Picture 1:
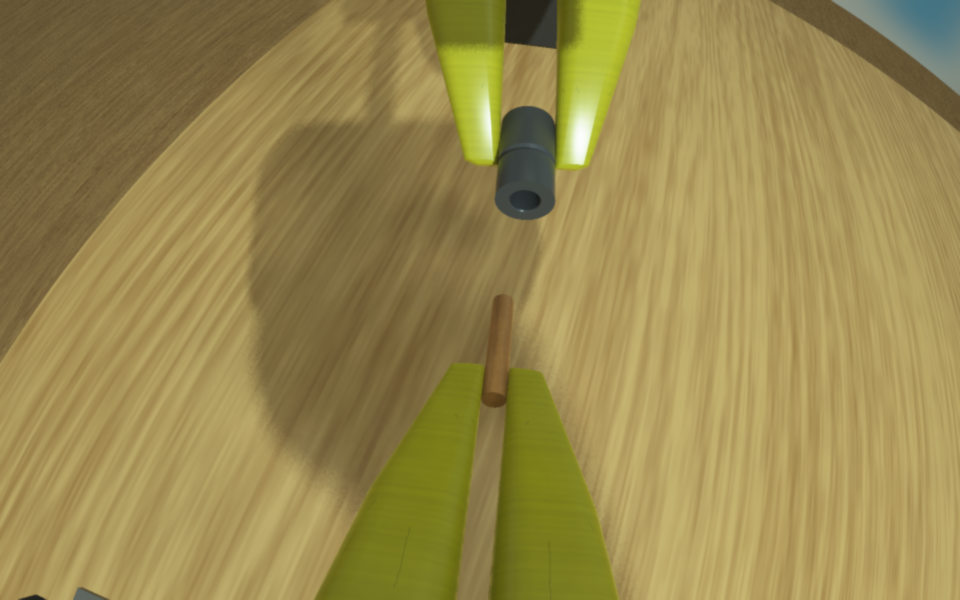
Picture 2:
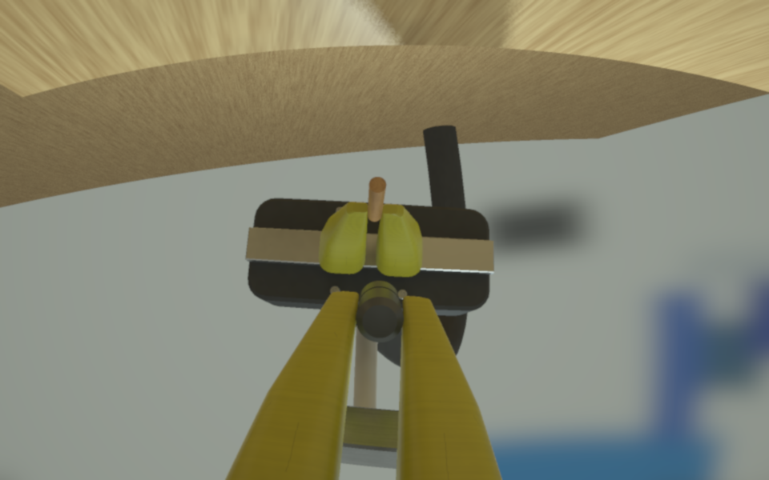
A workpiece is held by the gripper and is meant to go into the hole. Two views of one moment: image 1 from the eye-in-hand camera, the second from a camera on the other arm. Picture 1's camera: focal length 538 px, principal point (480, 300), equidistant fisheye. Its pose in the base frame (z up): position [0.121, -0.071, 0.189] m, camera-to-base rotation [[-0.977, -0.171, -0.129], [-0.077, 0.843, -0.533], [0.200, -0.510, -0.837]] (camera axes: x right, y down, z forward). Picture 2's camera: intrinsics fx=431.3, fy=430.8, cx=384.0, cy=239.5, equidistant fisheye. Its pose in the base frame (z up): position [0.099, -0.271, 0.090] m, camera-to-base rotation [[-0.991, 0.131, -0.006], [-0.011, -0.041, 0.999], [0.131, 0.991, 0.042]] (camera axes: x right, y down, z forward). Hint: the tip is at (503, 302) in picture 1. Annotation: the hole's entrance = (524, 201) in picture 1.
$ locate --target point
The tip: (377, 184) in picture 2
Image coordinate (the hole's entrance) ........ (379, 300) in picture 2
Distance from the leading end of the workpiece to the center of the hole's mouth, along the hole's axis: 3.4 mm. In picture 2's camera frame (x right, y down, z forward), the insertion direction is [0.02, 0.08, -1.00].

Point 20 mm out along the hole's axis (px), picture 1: (520, 288)
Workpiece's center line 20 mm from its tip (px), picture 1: (497, 362)
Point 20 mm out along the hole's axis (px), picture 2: (379, 287)
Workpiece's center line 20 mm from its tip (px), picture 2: (375, 205)
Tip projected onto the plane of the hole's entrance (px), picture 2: (377, 184)
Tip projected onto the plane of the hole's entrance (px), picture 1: (504, 290)
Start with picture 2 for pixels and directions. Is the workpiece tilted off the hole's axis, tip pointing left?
No
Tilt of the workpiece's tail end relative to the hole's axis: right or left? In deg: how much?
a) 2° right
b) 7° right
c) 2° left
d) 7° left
c
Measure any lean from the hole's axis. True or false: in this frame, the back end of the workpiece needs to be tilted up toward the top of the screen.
True
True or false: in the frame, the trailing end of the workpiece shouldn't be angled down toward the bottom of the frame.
True
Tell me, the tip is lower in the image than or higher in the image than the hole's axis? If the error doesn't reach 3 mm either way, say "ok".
Higher
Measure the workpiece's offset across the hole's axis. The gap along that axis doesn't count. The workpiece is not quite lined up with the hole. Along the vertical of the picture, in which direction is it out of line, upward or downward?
Upward
